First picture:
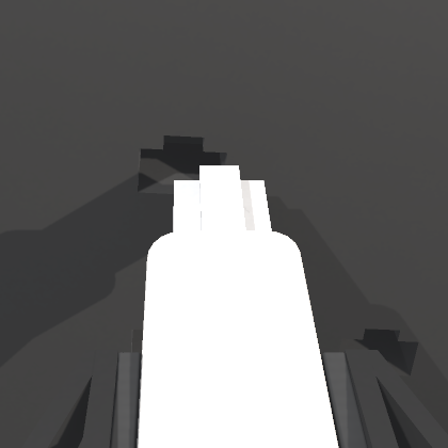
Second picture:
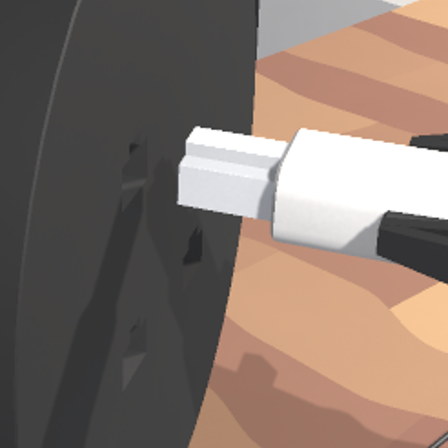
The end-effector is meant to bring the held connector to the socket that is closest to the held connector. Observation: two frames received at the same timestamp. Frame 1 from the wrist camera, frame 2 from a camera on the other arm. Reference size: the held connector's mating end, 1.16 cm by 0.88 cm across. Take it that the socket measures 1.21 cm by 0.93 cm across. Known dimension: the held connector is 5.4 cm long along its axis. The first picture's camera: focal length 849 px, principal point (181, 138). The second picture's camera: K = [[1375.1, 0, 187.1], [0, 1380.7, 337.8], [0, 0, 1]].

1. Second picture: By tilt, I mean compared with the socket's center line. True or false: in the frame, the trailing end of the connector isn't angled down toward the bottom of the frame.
False

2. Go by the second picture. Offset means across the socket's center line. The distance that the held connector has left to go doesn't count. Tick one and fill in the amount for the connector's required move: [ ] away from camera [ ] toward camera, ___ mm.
Toward camera, 4.2 mm

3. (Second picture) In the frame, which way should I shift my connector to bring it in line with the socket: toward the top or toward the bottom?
bottom

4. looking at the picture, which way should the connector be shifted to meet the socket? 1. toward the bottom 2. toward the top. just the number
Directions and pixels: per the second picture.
1
